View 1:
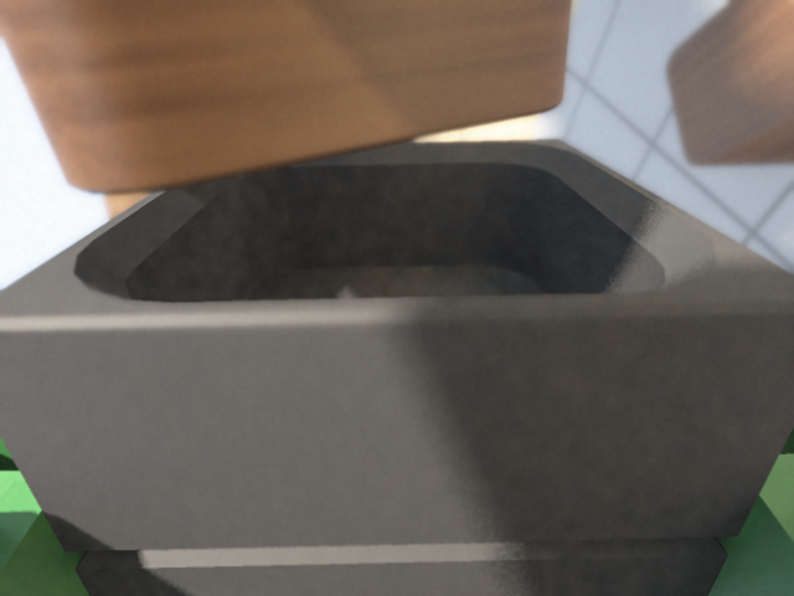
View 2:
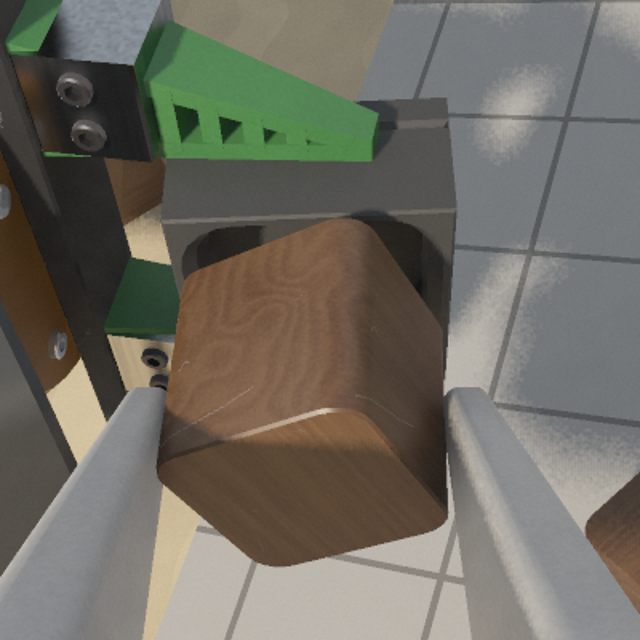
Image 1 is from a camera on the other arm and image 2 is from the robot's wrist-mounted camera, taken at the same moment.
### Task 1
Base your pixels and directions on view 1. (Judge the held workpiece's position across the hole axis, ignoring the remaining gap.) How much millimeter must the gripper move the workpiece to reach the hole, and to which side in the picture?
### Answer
6.8 mm to the right

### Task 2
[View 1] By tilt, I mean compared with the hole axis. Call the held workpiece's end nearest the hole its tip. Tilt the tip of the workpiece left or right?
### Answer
Left

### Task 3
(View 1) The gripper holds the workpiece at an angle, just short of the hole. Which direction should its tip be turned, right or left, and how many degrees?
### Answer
Left, 4 degrees

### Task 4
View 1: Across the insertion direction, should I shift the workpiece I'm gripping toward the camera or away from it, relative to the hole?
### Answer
I should shift it toward the camera.

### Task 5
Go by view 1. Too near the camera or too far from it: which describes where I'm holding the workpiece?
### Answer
Too far from it.

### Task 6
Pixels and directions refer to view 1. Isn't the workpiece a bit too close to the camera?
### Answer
No

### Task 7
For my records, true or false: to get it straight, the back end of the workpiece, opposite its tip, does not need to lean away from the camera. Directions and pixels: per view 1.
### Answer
False

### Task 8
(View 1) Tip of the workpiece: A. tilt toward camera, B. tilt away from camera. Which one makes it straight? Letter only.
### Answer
A

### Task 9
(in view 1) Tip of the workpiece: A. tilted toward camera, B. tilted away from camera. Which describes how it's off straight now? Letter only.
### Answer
B
